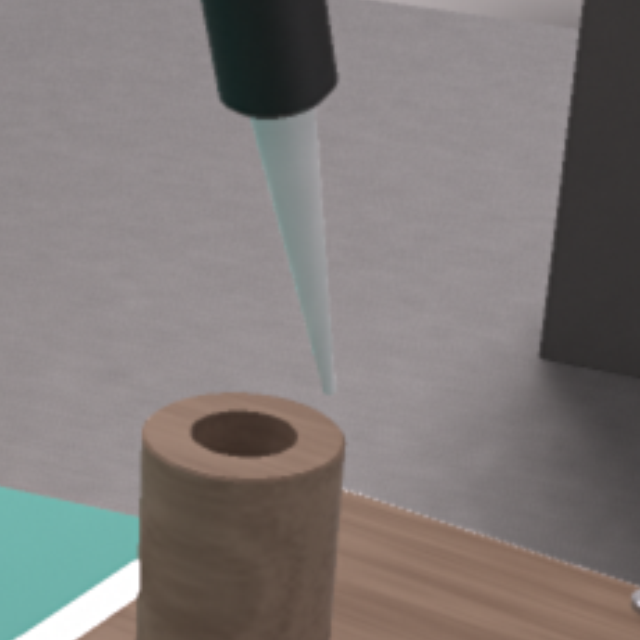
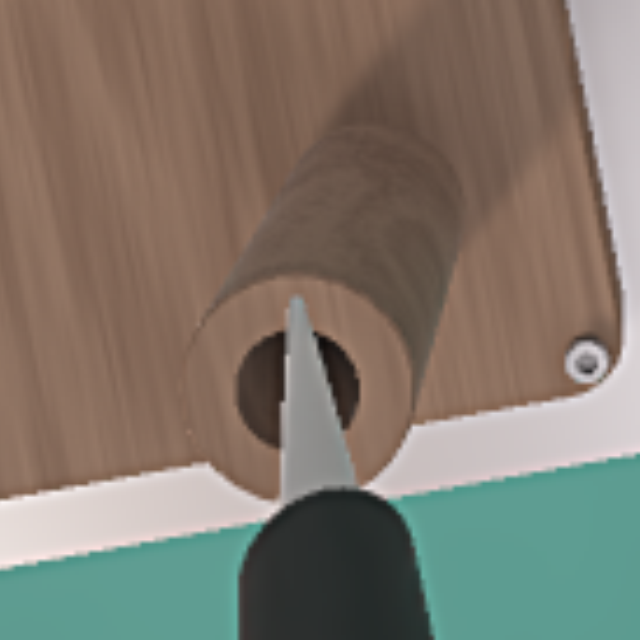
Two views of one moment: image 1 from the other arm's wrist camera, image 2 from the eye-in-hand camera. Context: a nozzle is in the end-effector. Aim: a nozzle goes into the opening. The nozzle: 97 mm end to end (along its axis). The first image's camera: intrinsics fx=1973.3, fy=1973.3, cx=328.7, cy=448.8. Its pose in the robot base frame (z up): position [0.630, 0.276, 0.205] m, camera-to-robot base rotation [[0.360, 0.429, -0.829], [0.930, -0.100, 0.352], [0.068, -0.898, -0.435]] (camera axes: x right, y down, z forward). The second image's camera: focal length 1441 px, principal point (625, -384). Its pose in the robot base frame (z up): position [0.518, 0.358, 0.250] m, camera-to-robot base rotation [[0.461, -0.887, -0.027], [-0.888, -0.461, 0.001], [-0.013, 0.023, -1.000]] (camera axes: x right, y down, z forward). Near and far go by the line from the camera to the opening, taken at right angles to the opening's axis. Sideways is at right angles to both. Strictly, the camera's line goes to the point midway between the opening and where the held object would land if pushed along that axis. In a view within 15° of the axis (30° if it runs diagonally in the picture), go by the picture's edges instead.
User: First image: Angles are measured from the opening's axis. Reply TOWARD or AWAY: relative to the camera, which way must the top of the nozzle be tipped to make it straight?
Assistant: AWAY
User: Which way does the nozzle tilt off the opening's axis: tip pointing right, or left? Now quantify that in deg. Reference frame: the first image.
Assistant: Right, 11°
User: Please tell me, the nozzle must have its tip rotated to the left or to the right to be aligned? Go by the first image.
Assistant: To the left.
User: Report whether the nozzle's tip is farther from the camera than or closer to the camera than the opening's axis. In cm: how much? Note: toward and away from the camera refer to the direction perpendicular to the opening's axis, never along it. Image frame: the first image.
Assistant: Closer, 1.22 cm
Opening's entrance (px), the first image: (244, 433)
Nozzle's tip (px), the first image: (329, 391)
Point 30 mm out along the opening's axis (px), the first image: (256, 199)
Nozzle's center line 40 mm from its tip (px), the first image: (276, 77)
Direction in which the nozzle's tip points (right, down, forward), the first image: [0.13, 0.78, 0.61]
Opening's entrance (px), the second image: (297, 391)
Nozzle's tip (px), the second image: (296, 302)
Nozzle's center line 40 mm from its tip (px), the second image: (328, 582)
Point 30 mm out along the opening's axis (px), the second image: (211, 589)
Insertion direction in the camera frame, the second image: [0.01, -0.02, 1.00]
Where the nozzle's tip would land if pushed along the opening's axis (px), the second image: (323, 246)
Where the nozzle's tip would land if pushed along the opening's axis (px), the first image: (322, 483)
